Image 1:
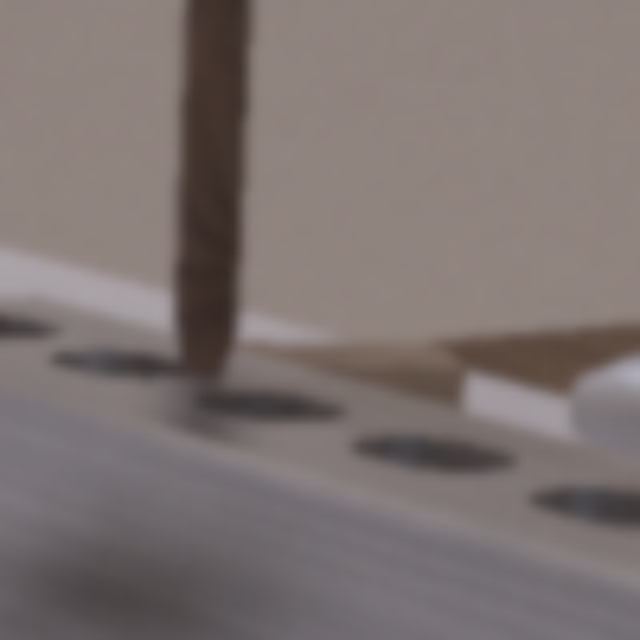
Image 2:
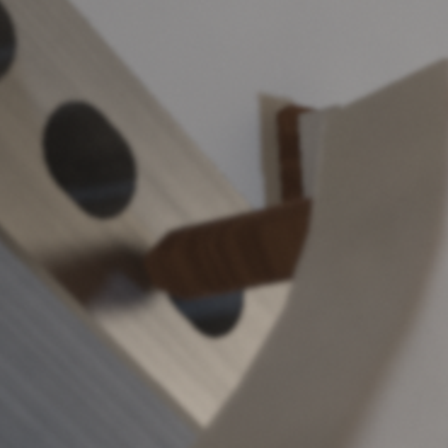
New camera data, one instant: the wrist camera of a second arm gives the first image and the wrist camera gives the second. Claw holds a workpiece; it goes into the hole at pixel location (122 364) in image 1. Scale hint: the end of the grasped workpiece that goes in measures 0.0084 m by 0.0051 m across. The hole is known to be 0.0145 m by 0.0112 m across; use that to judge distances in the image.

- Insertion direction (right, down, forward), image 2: [-0.82, 0.25, 0.52]
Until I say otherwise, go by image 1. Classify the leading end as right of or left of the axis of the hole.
Right
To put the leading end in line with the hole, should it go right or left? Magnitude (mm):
Left, 7 mm
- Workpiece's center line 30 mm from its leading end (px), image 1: (217, 20)
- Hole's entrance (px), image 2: (204, 281)
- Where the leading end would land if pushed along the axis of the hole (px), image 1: (203, 373)
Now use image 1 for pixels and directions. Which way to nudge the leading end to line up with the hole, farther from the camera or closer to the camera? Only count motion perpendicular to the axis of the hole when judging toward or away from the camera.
Farther
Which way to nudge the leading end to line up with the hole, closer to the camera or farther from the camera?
Farther
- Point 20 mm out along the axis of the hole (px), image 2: (337, 255)
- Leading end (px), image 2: (157, 270)
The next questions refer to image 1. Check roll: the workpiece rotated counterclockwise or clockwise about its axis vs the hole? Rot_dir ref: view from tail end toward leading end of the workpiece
Clockwise
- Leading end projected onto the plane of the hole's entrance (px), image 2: (156, 270)
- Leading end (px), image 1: (203, 371)
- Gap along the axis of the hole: 0 mm
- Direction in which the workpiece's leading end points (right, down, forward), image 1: [-0.04, 0.96, 0.28]
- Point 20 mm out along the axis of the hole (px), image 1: (129, 134)
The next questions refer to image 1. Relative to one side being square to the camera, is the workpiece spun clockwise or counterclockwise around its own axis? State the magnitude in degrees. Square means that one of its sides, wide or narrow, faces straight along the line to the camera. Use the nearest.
Can't tell exactly from this view: probably between 9° counterclockwise and 40° counterclockwise. A closer look or another angle would help.
